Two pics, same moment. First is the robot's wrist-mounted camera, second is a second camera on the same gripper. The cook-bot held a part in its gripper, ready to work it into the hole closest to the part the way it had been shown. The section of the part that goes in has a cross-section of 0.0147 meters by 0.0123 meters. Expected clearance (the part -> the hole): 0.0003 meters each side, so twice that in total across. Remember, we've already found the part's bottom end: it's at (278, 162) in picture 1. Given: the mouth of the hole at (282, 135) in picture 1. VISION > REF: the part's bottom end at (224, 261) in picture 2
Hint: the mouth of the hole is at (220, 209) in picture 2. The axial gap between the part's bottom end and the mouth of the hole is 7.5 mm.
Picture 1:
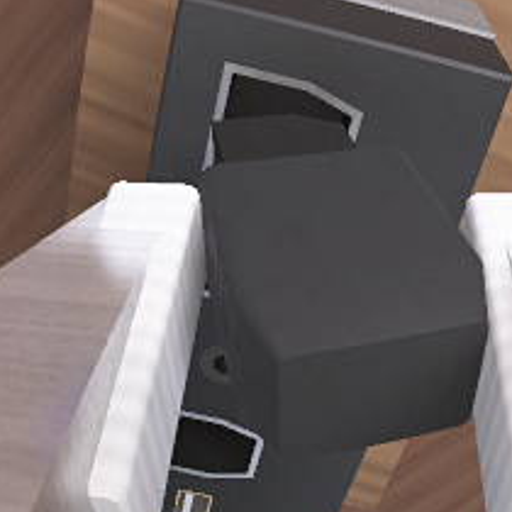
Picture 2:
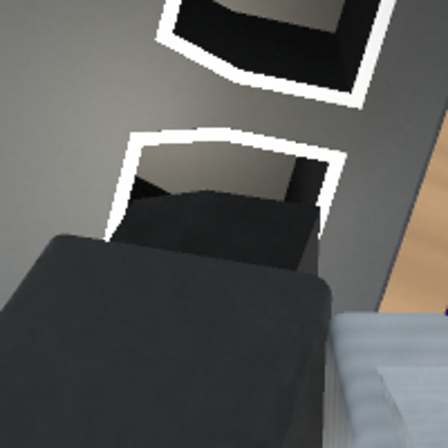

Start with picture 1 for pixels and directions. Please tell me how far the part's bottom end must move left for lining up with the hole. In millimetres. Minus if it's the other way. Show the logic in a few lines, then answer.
Leading end at (278, 162), hole at (282, 135)
Gap along the axis ≈ 7.5 mm
Pushed straight in, it lands at (282, 135)
Its miss has a component of 0.0 px right
Scale that way ≈ 8.21 px/mm
Offset = 0.0 / 8.21 = 0.0 mm
=> 0.0
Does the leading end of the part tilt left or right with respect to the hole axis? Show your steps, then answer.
Leading end at (278, 162)
30 mm back along its center line: (357, 338)
If it were straight, that would be at (250, 331)
The difference has a component of 107.6 px right
At about 12.36 px/mm, that's 107.6 / 12.36 = 8.7 mm
Its back end leans asin(8.7 / 30) = 17° that way, so its leading end points left
=> left
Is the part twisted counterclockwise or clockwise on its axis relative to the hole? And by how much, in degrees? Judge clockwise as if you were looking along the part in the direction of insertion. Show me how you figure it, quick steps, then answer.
Across its leading end, its midline runs from (213, 169) to (340, 155)
Matched to the hole, that would run from (214, 156) to (338, 168)
So it's rolled about 13° counterclockwise
=> counterclockwise, 13°
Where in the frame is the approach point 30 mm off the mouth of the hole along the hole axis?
(259, 277)
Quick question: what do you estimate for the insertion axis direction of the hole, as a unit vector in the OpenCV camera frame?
[0.00, -0.40, 0.92]
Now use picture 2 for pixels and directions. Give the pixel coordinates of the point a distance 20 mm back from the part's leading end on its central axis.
(152, 415)
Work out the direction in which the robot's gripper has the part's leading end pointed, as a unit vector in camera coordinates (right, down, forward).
[0.29, -0.29, 0.91]
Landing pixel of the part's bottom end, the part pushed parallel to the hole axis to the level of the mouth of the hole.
(220, 209)
